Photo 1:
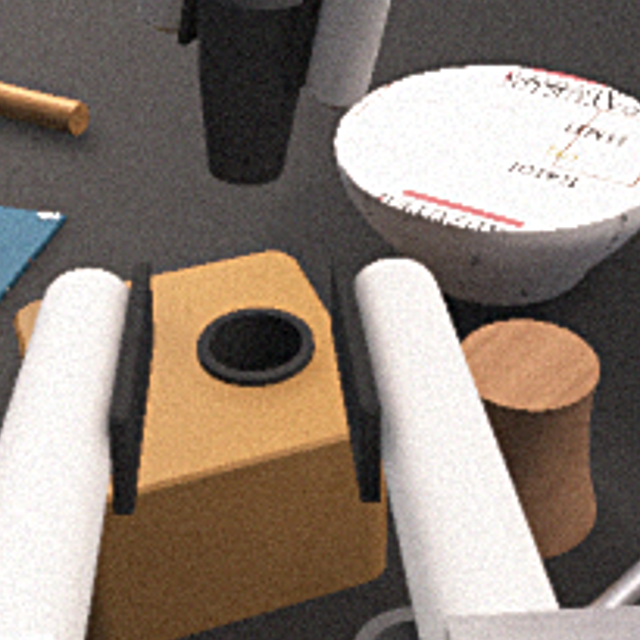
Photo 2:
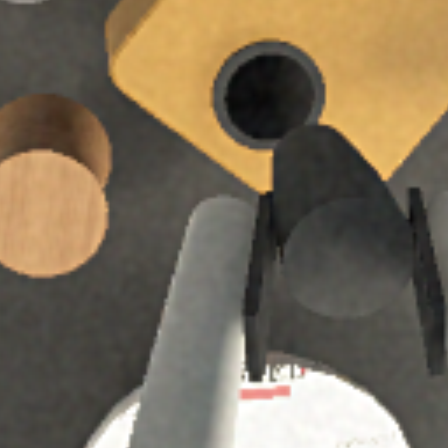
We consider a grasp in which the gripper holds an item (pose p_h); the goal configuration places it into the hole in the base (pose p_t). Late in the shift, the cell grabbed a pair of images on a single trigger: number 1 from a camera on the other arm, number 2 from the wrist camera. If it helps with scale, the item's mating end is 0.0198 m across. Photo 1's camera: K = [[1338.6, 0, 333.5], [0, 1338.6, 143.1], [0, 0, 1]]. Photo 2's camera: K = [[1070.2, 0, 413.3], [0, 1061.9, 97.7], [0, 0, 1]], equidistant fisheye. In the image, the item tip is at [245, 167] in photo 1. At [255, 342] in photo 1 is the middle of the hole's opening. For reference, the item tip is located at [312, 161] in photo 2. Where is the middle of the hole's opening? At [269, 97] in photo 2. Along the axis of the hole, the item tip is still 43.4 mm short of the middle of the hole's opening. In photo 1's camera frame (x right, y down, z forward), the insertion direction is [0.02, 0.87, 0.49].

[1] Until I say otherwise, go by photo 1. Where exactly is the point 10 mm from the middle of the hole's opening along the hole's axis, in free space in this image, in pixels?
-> [253, 304]
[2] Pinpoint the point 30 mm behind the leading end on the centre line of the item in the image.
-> [252, 28]
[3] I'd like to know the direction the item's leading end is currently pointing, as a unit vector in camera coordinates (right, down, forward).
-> [-0.07, 0.88, 0.46]
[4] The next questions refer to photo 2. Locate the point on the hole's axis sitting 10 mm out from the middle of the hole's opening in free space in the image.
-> [278, 110]
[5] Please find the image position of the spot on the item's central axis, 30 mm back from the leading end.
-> [341, 235]
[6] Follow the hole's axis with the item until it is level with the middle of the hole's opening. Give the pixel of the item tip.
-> [269, 98]
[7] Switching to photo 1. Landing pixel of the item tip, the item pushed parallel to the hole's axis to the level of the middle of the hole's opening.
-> [255, 341]
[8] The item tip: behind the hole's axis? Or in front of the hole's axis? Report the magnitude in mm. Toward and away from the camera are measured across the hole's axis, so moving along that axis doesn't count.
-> behind, 0.1 mm
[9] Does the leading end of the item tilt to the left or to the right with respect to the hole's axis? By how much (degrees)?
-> left, 5°
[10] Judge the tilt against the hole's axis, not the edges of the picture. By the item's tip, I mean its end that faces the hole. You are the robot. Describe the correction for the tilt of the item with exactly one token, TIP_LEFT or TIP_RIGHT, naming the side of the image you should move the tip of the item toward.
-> TIP_RIGHT
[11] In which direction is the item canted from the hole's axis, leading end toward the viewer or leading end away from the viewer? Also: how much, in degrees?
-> toward, 1°
